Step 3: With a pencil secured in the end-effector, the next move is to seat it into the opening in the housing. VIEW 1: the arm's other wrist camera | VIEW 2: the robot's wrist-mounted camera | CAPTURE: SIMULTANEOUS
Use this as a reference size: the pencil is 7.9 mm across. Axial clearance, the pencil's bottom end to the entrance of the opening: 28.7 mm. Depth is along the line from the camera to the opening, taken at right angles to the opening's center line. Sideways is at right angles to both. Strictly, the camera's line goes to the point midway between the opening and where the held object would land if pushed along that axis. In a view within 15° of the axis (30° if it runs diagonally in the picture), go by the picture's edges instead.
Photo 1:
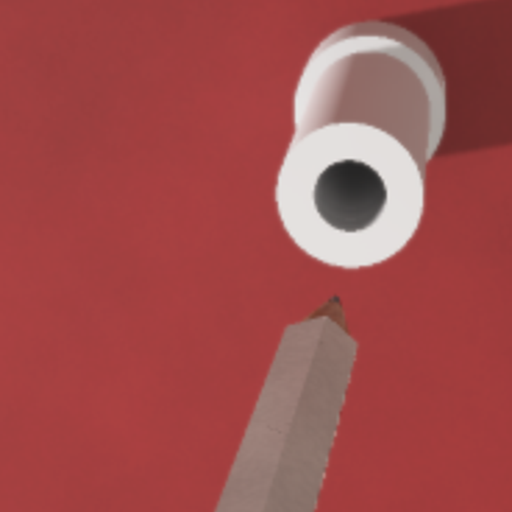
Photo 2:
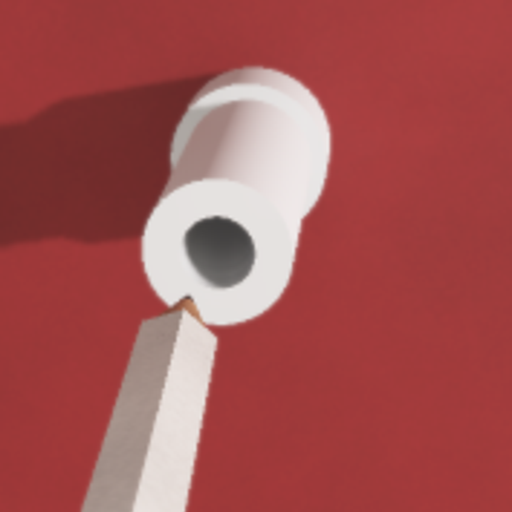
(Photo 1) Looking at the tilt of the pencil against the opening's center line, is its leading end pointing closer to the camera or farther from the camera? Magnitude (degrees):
Closer, 1°

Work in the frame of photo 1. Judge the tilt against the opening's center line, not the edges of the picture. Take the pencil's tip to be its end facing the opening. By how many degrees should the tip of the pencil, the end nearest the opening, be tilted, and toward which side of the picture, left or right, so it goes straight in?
2° to the left

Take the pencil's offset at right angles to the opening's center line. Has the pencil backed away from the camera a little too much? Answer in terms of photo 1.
Yes

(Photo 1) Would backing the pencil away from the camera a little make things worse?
Yes
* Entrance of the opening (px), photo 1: [350, 196]
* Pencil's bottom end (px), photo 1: [335, 299]
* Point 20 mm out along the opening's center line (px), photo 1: [338, 243]
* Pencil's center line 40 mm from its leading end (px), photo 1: [286, 451]
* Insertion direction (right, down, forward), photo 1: [0.00, -0.38, 0.92]
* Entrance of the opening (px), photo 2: [217, 252]
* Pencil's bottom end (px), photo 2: [188, 298]
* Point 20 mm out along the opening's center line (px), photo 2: [200, 305]
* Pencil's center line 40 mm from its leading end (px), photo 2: [152, 442]
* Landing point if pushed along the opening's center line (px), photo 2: [215, 223]
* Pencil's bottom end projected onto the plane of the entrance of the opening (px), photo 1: [352, 224]
